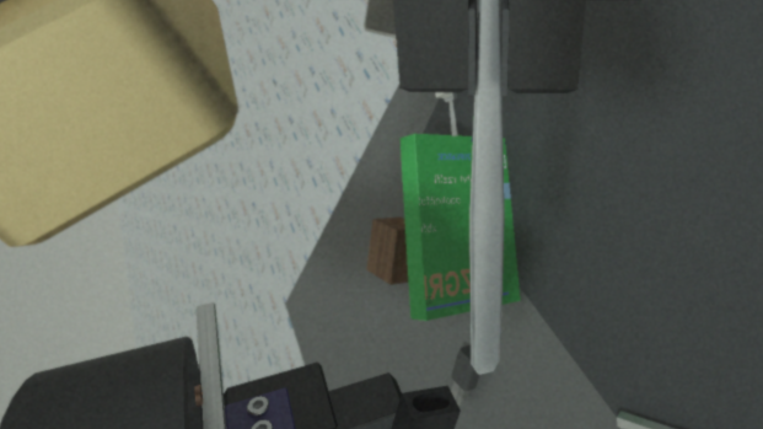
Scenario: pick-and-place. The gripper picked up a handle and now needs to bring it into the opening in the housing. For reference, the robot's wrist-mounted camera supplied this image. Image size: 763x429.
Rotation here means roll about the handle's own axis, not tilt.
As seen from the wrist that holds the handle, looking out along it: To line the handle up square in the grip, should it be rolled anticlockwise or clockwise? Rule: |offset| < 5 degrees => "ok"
clockwise
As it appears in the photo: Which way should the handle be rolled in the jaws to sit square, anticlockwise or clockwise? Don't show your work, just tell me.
clockwise
